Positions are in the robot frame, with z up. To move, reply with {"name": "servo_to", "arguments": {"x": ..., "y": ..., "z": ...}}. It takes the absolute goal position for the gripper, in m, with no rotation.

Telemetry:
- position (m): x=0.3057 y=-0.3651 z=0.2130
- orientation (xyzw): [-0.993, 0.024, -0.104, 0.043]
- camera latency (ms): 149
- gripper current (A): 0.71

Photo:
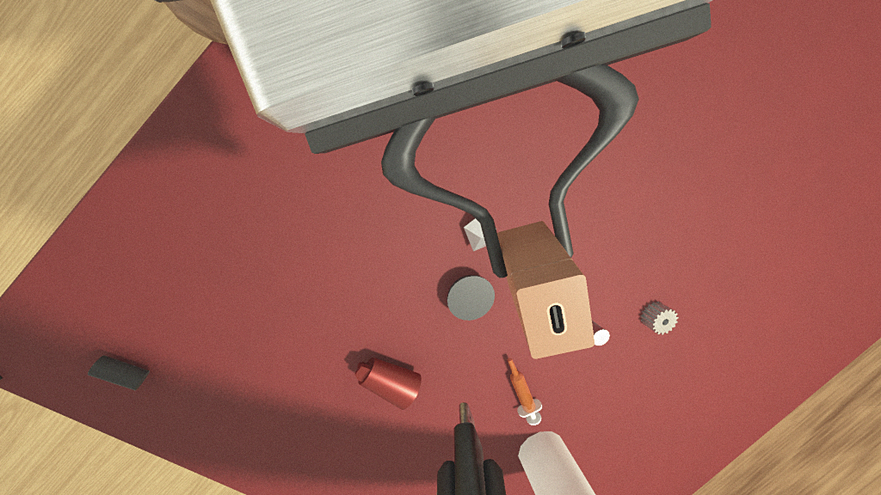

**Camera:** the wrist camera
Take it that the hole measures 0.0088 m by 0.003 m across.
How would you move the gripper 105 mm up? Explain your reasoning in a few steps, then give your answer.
Now at x=0.3057 y=-0.3651 z=0.2130
Move by x=0.0000 y=0.0000 z=0.1050
x: 0.3057 + 0.0000 = 0.3057
y: -0.3651 + 0.0000 = -0.3651
z: 0.2130 + 0.1050 = 0.3180
Final answer: {"name": "servo_to", "arguments": {"x": 0.3057, "y": -0.3651, "z": 0.3180}}
